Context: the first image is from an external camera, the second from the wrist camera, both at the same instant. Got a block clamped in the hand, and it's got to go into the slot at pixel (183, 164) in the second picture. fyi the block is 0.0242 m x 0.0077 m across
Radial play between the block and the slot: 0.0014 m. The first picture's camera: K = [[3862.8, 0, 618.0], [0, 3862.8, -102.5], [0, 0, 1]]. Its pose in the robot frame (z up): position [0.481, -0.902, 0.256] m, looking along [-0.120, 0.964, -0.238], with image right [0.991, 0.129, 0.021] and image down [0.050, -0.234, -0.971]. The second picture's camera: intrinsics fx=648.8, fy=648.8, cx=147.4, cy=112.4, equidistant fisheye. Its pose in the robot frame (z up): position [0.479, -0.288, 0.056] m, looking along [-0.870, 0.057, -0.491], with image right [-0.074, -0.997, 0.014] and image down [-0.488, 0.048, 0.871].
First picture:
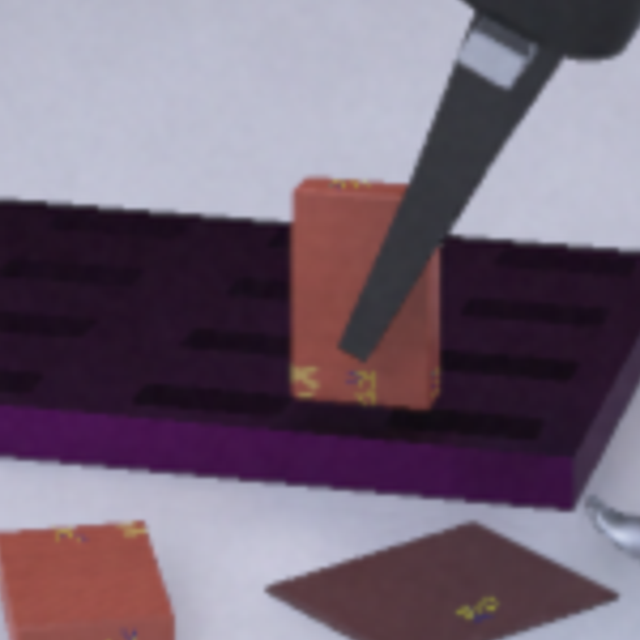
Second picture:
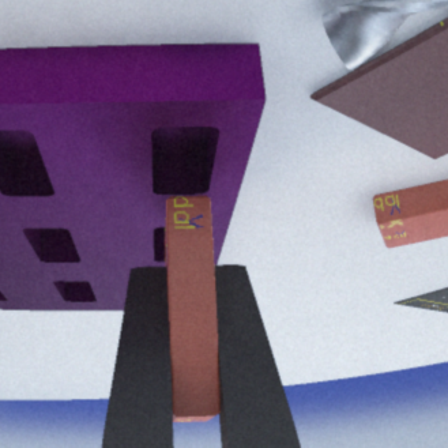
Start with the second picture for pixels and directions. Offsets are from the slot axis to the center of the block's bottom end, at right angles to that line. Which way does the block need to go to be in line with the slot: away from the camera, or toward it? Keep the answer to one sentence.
It needs to go toward the camera.
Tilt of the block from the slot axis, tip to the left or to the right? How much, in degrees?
0°
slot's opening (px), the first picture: x=465, y=422
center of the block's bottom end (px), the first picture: x=365, y=397
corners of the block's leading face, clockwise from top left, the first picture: x=306, y=385, x=435, y=397, x=426, y=410, x=296, y=398
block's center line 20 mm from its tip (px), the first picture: x=366, y=287
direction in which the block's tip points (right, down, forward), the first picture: [-0.02, 0.97, 0.24]
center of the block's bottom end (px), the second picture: x=185, y=218
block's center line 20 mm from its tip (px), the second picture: x=189, y=320
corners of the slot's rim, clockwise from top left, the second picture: x=151, y=127, x=220, y=126, x=208, y=194, x=152, y=195
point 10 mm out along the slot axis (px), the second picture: x=185, y=220
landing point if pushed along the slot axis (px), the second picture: x=185, y=202
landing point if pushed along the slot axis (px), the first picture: x=365, y=416
